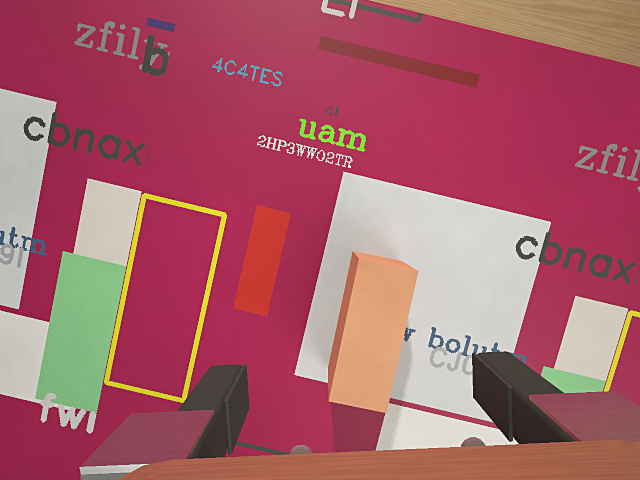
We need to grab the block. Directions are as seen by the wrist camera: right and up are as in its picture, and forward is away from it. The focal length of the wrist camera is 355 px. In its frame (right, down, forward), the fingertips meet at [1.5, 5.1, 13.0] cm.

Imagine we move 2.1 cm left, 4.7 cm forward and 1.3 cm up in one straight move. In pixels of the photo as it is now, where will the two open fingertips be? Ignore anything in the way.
[224, 322] and [388, 313]

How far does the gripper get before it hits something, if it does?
About 4.7 cm
